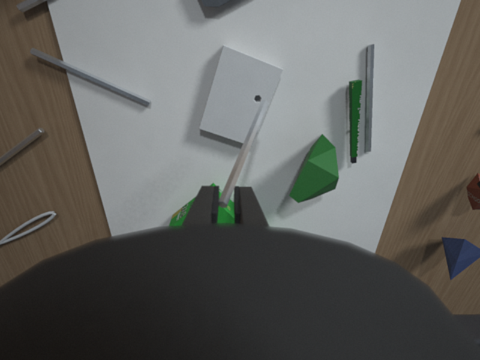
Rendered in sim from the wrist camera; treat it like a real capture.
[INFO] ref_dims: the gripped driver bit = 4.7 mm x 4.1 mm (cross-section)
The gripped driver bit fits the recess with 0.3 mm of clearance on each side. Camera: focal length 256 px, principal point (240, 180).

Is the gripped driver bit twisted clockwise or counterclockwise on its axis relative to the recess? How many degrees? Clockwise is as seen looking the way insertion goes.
Can't tell exactly from this view: somewhere between 12.0° clockwise and 25.0° counterclockwise. A closer look or another angle would help.
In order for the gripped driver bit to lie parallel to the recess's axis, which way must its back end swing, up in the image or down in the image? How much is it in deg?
up, 20.0°
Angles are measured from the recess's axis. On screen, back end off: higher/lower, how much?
Lower, 20.0°
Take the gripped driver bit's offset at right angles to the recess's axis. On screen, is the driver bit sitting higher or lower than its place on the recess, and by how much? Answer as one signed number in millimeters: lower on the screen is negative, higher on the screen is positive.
+3 mm
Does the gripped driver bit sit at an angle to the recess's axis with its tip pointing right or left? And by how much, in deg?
right, 18.1°
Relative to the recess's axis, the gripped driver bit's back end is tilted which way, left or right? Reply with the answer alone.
left
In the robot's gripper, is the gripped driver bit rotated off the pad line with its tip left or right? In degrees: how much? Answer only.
right, 17.2°
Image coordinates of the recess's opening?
(257, 99)
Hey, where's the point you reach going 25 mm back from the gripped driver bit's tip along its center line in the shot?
(254, 126)
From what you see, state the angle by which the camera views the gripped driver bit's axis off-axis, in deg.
32.8°
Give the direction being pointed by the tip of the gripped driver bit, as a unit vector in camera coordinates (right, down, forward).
[0.28, -0.72, 0.64]
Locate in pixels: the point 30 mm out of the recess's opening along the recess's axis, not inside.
(262, 107)
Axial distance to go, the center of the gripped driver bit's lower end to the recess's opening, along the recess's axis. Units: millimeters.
Can't tell exactly from nearly end-on: roughly 25 to 45 mm. A look from the side would settle it.
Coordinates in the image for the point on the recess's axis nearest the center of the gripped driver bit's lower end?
(262, 107)
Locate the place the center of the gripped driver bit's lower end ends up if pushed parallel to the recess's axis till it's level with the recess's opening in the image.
(259, 94)
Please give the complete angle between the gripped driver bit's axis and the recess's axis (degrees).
27.5°
